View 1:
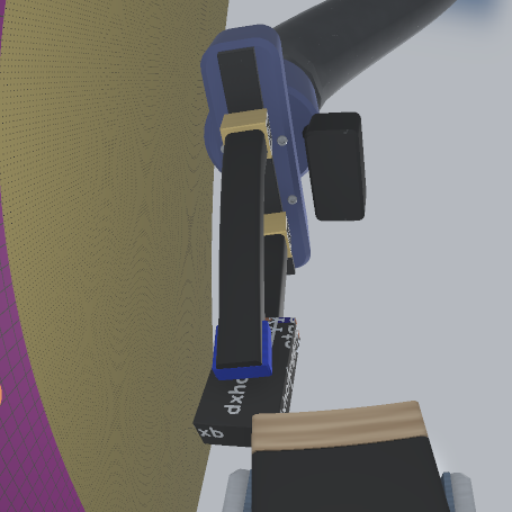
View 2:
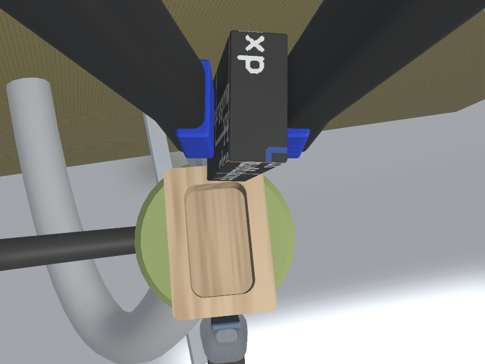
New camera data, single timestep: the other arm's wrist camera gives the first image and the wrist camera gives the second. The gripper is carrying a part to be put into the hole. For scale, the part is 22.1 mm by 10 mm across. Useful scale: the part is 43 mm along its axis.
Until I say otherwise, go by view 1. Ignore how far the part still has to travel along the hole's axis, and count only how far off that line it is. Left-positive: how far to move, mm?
-24.3 mm

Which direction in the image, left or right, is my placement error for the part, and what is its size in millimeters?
Left, 24.3 mm

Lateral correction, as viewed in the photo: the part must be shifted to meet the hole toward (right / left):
Right

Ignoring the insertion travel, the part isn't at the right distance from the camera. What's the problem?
It's too far from the camera.

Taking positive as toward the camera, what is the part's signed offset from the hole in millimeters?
-6.1 mm

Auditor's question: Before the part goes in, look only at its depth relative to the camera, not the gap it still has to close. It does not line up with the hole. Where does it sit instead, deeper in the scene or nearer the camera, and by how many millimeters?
Deeper in the scene, 6.1 mm

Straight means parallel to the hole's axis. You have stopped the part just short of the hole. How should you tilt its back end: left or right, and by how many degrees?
Left, 8°

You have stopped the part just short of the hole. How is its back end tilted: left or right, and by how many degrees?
Right, 8°

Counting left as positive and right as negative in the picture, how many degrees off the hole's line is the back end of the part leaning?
-8°

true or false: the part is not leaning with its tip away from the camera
true

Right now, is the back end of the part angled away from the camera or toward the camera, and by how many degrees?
Away from the camera, 4 degrees
